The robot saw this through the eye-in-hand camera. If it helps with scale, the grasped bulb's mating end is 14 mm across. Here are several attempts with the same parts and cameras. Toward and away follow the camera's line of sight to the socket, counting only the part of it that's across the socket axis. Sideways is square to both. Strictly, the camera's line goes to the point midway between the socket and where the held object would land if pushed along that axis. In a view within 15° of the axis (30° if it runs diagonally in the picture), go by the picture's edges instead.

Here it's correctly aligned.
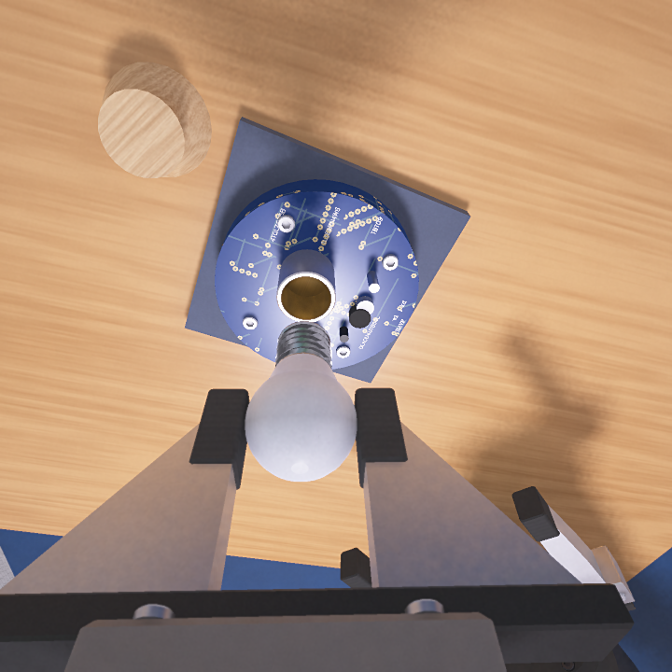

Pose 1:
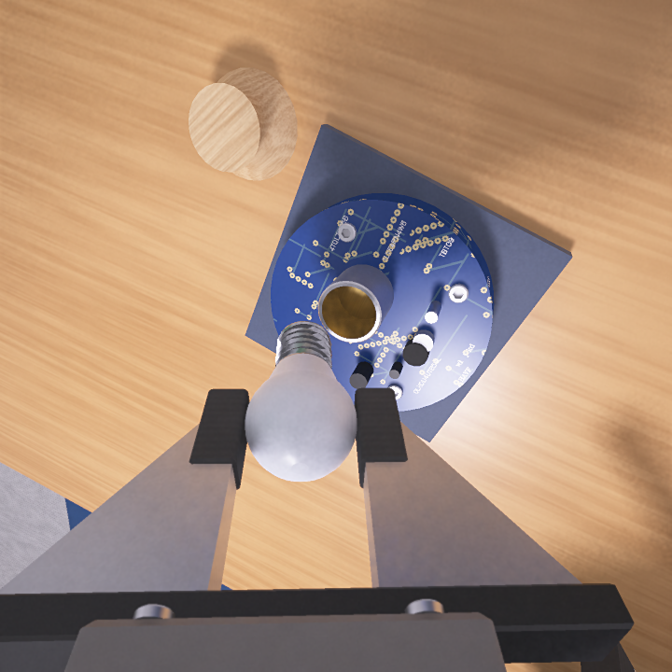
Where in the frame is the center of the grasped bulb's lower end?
[304, 341]
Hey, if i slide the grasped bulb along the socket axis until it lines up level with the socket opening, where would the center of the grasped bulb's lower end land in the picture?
[317, 327]
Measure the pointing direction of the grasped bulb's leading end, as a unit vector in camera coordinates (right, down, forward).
[-0.02, -0.60, 0.80]

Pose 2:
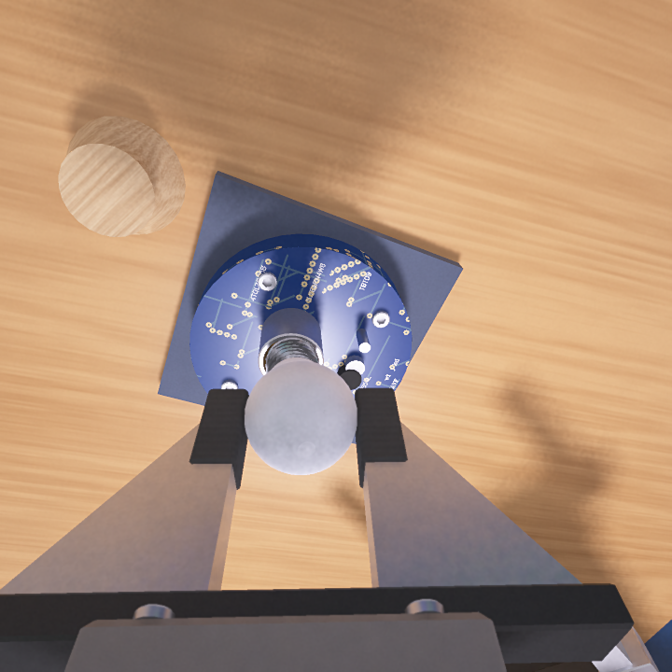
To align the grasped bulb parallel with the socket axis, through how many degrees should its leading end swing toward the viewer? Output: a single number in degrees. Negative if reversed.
+9
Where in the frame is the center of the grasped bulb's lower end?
[291, 360]
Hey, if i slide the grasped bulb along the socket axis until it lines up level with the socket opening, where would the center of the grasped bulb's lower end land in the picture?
[291, 357]
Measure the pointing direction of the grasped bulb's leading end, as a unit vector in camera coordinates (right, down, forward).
[-0.15, -0.37, 0.92]

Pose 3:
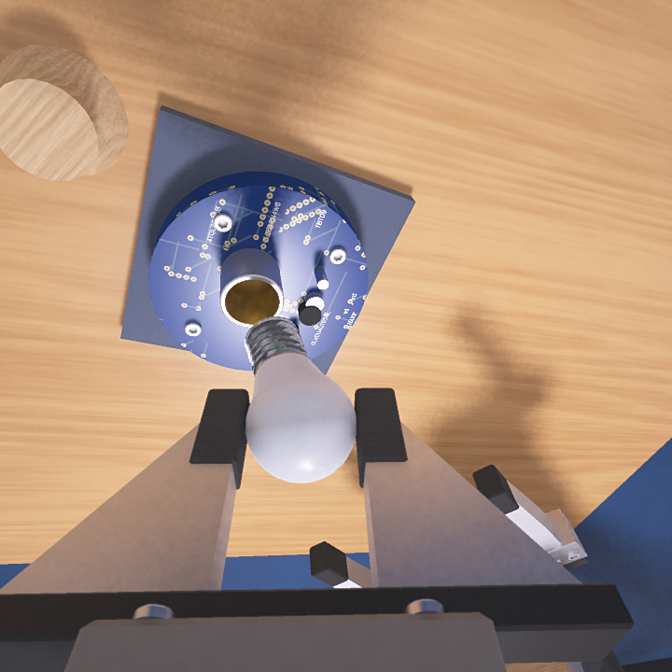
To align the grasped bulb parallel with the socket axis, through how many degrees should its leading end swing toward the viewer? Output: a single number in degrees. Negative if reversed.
-3
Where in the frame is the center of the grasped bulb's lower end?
[271, 336]
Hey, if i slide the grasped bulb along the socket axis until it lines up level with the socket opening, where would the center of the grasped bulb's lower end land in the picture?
[267, 301]
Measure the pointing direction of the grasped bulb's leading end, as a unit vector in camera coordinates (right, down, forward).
[-0.31, -0.66, 0.69]

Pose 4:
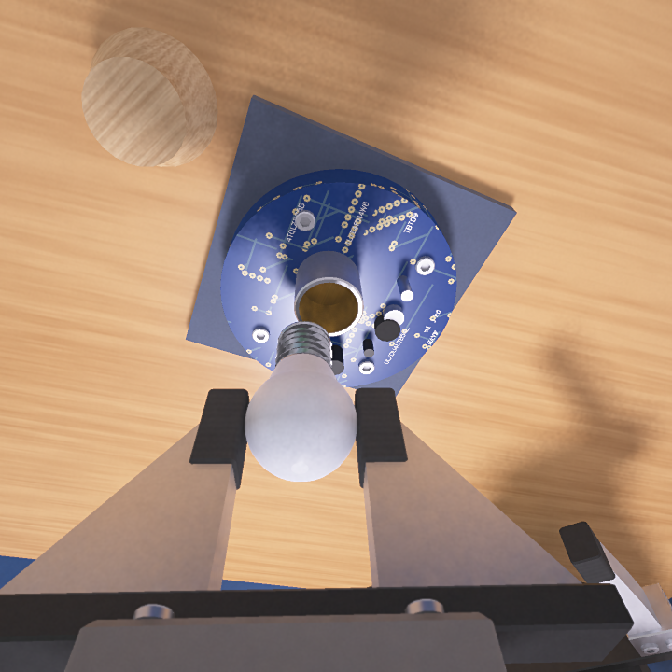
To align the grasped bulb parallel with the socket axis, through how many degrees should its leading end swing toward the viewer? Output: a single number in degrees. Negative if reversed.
0
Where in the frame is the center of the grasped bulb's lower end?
[304, 341]
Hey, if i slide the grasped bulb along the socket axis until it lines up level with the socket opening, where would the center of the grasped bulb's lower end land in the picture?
[304, 337]
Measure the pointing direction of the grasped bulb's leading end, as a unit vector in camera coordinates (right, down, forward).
[-0.02, -0.60, 0.80]

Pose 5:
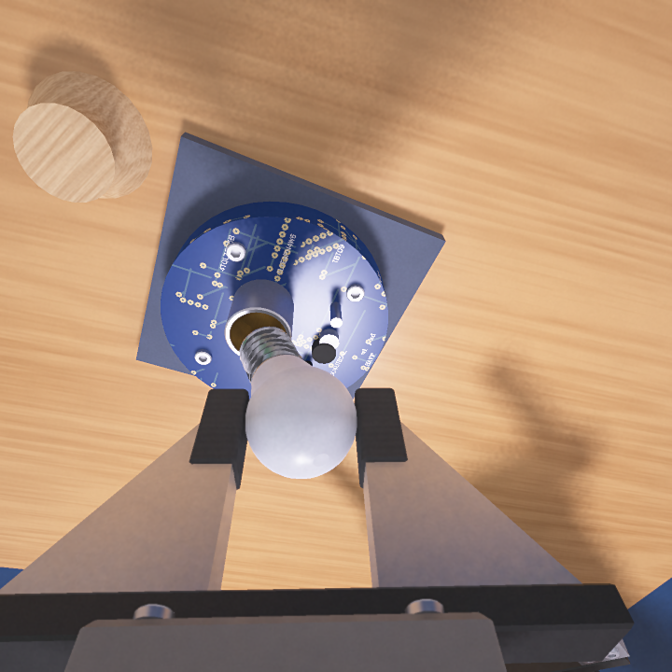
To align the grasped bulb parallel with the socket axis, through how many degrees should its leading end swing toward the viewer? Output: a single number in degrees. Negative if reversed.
+7
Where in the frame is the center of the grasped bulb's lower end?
[265, 348]
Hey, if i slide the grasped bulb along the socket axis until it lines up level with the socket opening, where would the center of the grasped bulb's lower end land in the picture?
[266, 339]
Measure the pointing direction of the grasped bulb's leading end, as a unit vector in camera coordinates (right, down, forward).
[-0.37, -0.52, 0.77]

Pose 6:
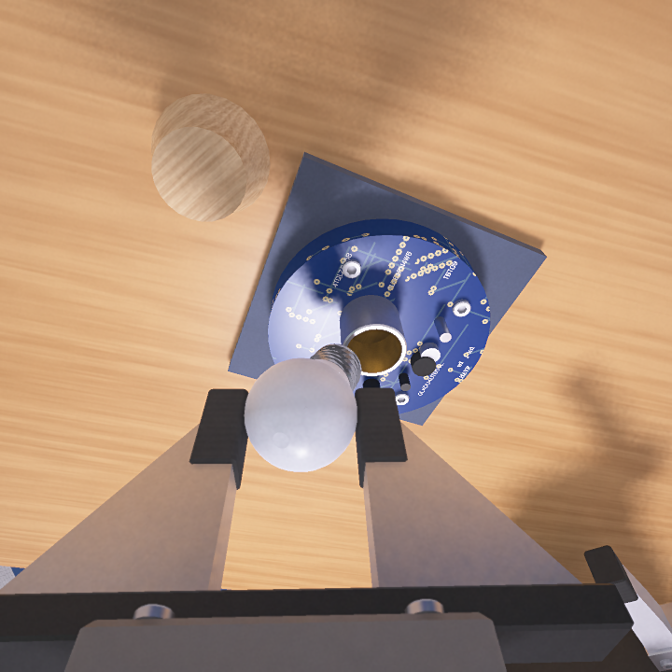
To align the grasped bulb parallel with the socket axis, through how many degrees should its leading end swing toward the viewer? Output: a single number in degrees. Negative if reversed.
+21
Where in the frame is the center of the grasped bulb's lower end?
[336, 367]
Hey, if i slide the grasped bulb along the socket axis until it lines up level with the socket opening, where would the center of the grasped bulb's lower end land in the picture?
[336, 358]
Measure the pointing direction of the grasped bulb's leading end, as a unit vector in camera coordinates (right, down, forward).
[0.27, -0.29, 0.92]

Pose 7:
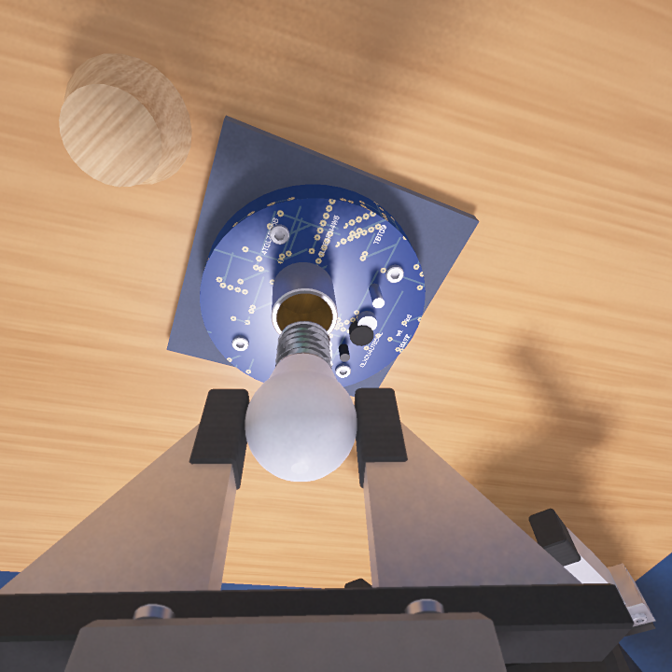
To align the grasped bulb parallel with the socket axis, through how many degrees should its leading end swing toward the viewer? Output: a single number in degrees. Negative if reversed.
0
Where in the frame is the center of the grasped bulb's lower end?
[304, 341]
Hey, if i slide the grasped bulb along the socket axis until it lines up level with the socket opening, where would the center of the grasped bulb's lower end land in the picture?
[304, 328]
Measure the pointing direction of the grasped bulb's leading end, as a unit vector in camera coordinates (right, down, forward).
[-0.02, -0.60, 0.80]
